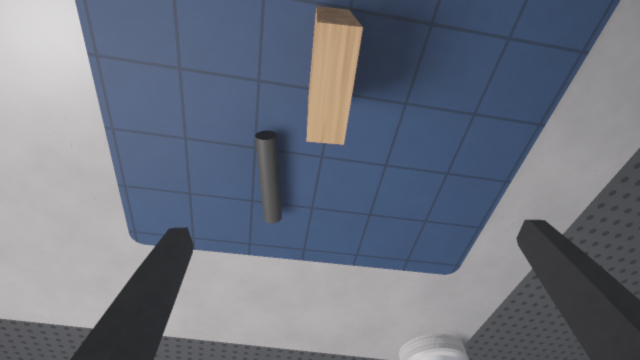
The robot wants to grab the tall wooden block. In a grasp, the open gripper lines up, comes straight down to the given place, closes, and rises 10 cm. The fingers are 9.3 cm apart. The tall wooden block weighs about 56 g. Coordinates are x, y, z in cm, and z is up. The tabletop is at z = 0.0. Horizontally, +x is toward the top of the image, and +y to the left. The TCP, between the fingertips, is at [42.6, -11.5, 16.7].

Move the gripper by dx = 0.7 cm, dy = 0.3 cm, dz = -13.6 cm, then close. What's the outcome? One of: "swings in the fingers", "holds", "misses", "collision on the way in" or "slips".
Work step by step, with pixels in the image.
Open fingertips: [254, 73] and [402, 70]
Their height above the table: 3.1 cm
Way in: clear.
The fingers overlap it by 4.0 cm from their tips.
Width at the pads: 2.2 cm
Once gripped, the pads press on it head-on.
Weight: about 56 g
Center of mass: [329, 71], 0.2 cm horizontally from the middle of where it's gripped
The pads can hold that.
Answer: holds

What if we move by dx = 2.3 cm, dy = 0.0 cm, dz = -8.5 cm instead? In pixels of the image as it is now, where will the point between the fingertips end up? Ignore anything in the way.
[339, 69]

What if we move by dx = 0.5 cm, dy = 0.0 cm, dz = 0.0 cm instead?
[355, 220]

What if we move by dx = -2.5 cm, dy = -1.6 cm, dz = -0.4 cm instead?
[397, 277]

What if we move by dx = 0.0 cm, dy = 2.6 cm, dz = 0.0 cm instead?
[263, 233]

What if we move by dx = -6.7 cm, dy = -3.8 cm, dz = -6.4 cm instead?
[403, 240]

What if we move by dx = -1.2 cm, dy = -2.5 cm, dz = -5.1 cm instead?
[398, 169]

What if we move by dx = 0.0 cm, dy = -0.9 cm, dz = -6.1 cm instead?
[360, 136]

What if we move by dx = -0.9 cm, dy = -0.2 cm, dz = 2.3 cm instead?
[373, 329]
